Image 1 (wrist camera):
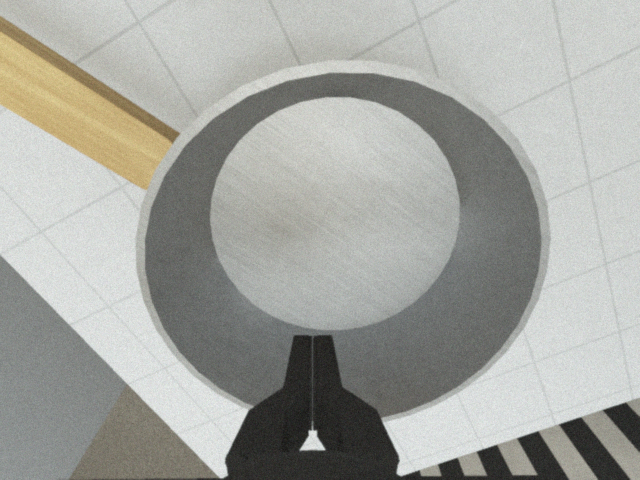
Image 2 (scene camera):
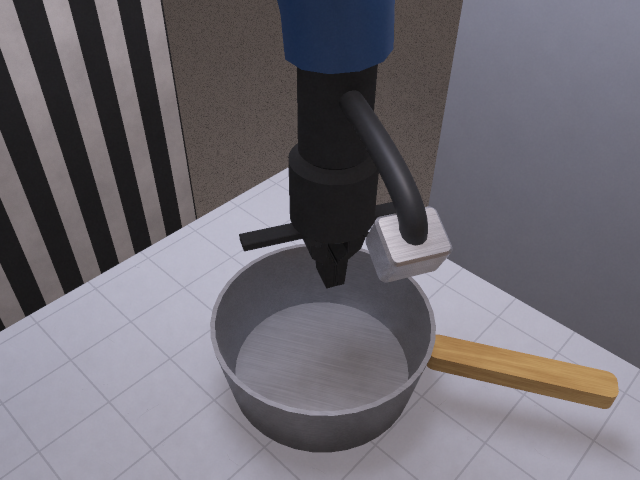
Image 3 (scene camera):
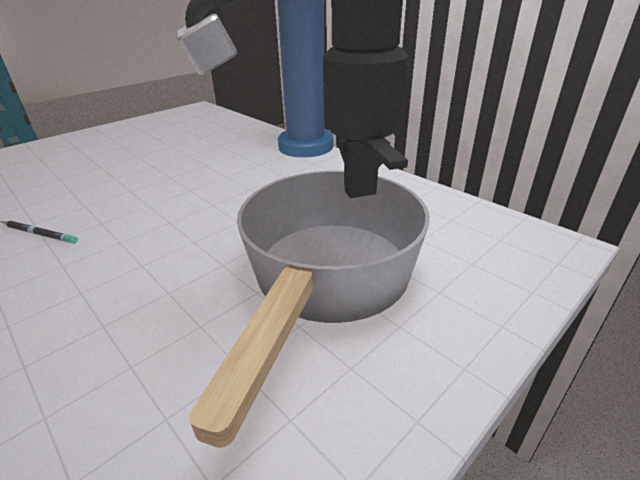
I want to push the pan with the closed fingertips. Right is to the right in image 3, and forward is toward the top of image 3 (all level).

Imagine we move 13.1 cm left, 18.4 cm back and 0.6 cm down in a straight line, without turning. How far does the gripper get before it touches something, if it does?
All the way
